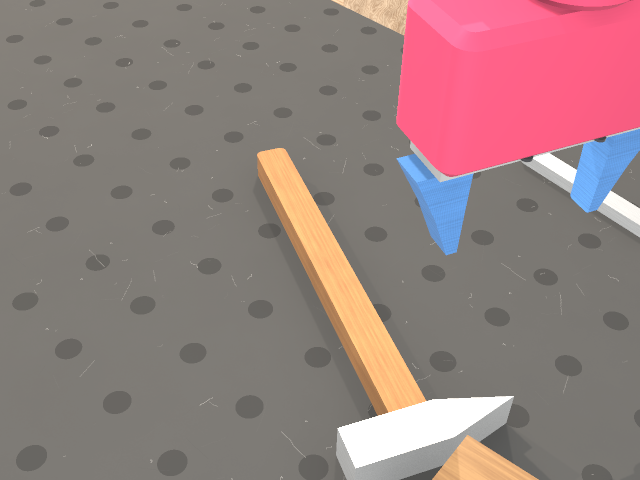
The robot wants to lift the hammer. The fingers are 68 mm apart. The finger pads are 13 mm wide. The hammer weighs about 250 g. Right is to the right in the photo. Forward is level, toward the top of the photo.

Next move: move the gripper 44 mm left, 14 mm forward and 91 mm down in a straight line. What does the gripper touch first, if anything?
The hammer
